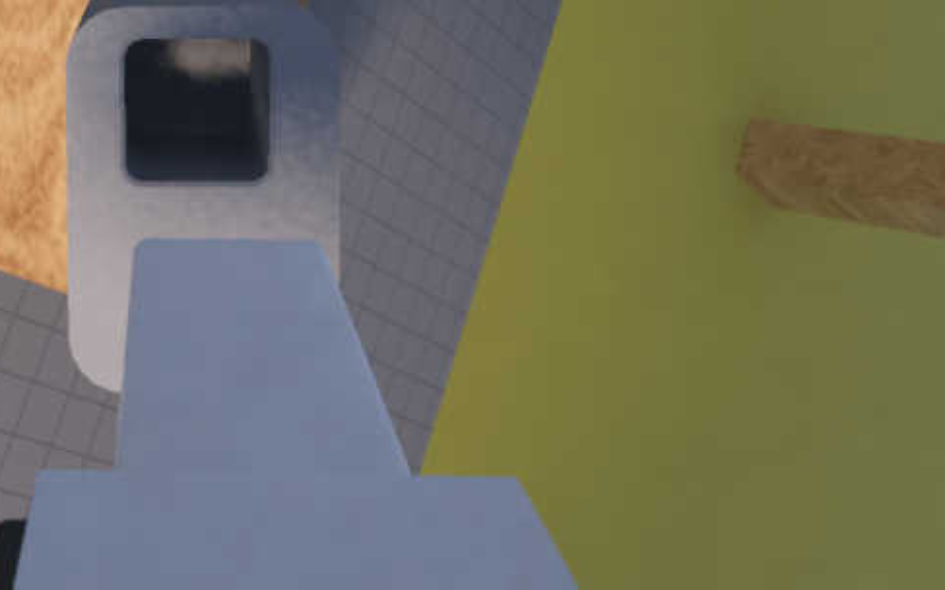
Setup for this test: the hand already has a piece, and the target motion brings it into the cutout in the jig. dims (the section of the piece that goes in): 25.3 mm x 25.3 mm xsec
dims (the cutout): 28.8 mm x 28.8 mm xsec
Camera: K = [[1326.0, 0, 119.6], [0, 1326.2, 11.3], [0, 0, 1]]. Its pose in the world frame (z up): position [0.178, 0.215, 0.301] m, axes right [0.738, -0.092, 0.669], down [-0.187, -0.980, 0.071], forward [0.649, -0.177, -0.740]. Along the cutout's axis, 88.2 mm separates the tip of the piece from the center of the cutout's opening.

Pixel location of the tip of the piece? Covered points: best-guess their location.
[227, 329]

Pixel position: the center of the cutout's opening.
[197, 111]

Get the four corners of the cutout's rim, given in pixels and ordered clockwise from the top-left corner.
[124, 39], [270, 38], [269, 182], [125, 182]

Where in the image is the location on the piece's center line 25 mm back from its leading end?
[237, 407]

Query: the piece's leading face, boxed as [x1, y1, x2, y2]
[139, 242, 318, 415]

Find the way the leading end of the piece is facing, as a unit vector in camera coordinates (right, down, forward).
[0.04, -0.12, 0.99]

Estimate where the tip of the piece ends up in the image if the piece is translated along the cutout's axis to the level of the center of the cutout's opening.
[199, 178]

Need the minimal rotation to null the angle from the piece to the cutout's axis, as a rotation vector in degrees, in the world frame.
[-1, 1, -1]

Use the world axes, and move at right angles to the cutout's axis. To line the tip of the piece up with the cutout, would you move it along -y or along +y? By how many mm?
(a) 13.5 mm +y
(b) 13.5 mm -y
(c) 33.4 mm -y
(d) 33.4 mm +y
a

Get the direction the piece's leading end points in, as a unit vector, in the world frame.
[0.69, -0.06, -0.72]

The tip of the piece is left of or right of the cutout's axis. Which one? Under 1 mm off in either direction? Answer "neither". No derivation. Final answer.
neither

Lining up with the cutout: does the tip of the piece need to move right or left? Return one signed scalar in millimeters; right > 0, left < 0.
-0.4

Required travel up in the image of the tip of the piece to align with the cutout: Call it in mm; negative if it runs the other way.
13.6

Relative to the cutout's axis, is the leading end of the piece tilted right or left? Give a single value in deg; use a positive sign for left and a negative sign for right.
-1

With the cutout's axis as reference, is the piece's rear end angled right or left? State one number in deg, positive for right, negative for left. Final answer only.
-1
